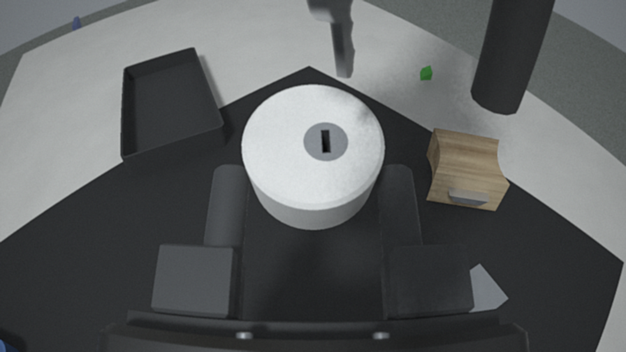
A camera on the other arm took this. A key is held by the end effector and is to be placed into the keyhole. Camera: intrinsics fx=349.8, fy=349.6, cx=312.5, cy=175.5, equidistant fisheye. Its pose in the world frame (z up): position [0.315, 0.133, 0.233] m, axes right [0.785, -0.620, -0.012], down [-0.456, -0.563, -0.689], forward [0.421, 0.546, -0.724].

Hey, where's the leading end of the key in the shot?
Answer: [347, 73]
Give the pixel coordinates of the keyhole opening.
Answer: [325, 141]
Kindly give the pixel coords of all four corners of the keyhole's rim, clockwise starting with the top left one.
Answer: [320, 129], [329, 129], [331, 153], [322, 153]
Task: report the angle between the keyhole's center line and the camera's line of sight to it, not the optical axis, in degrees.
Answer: 30
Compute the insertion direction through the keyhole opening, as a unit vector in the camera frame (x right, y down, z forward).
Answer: [0.00, 0.40, 0.92]
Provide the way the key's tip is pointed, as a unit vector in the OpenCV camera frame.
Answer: [0.13, 0.39, 0.91]
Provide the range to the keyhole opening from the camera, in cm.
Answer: 10.8 cm
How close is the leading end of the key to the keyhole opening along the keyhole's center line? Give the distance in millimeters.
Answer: 28.6 mm
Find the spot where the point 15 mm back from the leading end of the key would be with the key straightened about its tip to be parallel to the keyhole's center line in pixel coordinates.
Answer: [353, 28]
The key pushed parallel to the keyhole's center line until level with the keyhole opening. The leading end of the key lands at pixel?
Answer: [339, 132]
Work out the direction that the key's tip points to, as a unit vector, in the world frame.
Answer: [0.31, 0.19, -0.93]
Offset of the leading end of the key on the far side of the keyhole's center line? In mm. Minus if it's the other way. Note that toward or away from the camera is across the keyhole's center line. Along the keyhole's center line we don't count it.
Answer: 3.7
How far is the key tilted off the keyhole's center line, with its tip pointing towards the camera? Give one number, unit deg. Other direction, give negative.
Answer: -1
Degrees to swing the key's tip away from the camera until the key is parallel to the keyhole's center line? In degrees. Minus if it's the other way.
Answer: -1
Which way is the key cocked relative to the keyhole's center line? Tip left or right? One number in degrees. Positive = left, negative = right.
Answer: -8
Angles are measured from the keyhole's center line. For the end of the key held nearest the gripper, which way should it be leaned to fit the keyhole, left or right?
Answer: right
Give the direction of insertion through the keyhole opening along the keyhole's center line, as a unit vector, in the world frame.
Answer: [0.20, 0.28, -0.94]
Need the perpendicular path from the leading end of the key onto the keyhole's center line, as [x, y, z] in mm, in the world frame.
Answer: [-5.3, 0.3, -1.0]
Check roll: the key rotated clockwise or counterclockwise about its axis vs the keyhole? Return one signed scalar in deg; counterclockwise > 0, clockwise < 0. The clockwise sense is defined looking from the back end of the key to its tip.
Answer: -22
